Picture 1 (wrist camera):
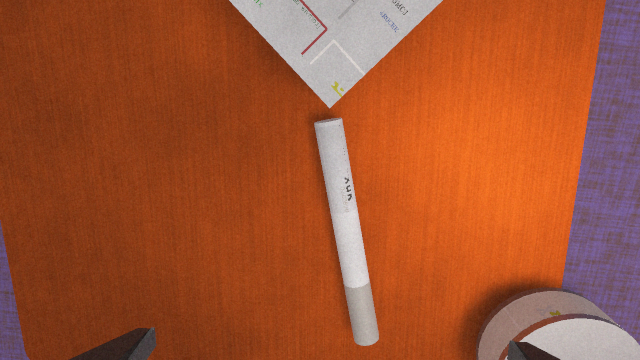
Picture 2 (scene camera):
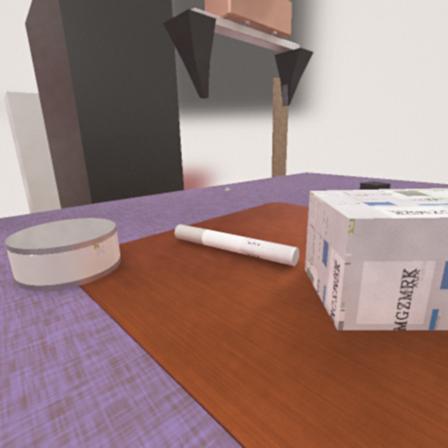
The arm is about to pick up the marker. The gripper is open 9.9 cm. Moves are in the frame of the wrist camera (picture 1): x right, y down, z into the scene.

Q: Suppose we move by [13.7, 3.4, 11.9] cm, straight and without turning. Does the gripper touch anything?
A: No

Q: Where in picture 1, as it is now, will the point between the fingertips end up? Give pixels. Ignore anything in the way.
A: [564, 319]

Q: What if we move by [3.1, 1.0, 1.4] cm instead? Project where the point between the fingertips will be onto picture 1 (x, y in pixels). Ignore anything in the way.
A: [426, 357]

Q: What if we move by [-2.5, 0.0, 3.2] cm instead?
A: [258, 307]

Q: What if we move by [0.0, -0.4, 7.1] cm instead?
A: [326, 272]

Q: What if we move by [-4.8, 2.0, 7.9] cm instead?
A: [224, 318]

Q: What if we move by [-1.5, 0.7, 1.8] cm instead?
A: [282, 342]

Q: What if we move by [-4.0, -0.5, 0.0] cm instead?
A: [188, 325]
